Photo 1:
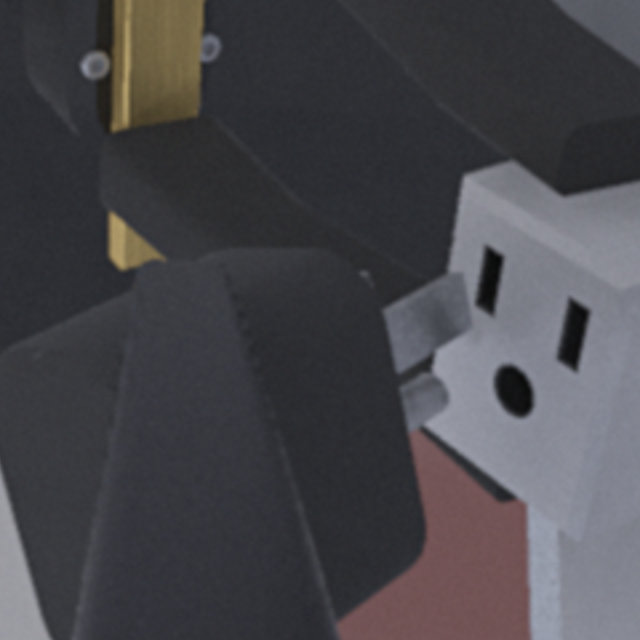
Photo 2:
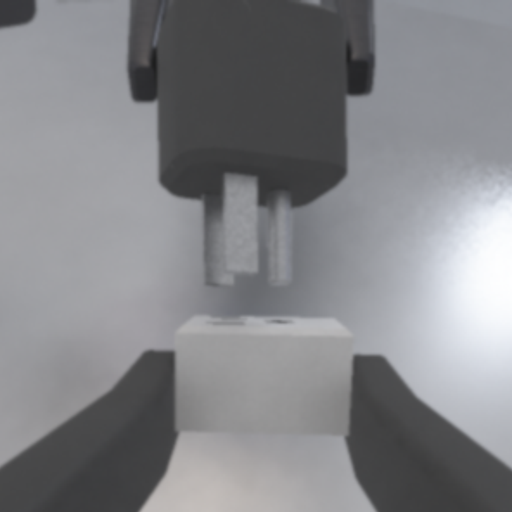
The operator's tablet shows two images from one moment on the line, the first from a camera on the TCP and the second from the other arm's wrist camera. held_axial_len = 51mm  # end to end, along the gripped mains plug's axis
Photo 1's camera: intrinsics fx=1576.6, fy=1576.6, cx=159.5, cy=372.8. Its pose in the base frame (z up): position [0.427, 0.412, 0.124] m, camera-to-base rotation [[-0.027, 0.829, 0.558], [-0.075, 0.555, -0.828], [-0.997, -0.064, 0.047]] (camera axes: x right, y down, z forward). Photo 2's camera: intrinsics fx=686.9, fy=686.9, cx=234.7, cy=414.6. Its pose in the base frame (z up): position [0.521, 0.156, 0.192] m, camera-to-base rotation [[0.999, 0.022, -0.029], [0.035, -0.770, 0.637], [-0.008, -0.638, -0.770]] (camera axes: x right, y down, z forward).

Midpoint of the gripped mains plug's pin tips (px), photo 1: (425, 341)
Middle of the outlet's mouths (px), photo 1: (522, 347)
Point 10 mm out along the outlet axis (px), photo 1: (454, 373)
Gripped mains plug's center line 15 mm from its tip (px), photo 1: (340, 391)
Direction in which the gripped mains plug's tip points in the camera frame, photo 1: [0.69, -0.36, 0.63]
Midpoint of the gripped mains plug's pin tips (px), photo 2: (253, 282)
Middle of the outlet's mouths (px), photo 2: (251, 321)
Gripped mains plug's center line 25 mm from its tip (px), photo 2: (251, 156)
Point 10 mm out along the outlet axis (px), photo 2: (252, 272)
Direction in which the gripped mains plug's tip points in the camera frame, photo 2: [0.01, 1.00, 0.00]
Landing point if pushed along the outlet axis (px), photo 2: (252, 324)
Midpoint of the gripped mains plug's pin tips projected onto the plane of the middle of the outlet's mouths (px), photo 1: (480, 321)
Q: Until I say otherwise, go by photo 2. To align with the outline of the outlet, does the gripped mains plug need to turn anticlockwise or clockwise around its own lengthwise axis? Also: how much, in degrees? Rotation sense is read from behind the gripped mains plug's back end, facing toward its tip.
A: 23° clockwise
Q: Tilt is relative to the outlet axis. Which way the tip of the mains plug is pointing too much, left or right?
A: It points too much to the right.
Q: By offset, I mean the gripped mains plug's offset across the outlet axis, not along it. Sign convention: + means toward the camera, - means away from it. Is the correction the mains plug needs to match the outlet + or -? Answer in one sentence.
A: The correction is -.
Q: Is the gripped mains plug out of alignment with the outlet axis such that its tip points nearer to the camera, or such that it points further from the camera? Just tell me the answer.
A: Nearer
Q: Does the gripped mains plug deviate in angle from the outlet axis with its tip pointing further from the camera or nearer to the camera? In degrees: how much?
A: 13° nearer
